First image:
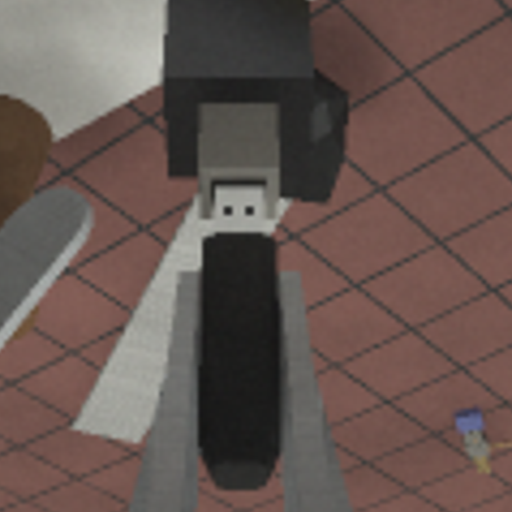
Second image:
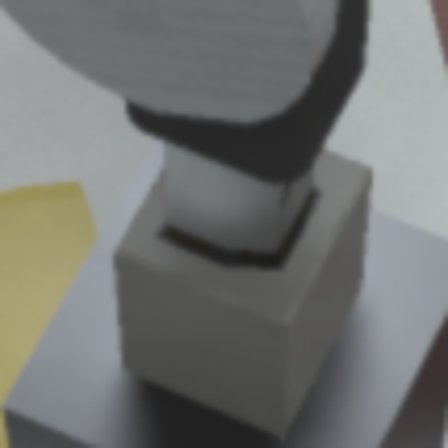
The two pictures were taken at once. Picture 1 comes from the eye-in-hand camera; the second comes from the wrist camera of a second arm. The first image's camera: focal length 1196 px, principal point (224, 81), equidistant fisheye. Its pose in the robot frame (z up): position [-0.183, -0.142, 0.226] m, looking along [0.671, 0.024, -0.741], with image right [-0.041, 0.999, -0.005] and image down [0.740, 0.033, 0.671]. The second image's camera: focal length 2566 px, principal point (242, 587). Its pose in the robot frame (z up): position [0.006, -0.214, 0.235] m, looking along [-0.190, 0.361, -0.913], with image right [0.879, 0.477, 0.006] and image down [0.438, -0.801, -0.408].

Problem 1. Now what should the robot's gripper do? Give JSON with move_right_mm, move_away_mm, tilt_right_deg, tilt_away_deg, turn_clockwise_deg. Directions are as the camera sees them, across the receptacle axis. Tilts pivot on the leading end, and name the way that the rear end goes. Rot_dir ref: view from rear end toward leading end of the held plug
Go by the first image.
{"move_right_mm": 0.0, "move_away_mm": 0.0, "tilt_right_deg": 0, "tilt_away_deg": 0, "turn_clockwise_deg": 0}
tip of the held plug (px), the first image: (239, 200)
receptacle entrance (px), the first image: (238, 195)
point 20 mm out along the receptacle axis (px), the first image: (239, 291)
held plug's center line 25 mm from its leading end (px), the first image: (239, 322)
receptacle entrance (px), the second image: (244, 207)
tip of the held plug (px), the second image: (244, 198)
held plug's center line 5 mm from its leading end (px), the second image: (244, 154)
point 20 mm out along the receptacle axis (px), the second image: (246, 18)
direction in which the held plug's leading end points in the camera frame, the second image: [-0.01, 0.41, 0.91]
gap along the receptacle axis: 1.0 mm
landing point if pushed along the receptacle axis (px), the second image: (244, 207)
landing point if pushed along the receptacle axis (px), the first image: (238, 195)
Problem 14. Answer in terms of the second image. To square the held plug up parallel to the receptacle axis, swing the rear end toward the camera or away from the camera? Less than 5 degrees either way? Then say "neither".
neither
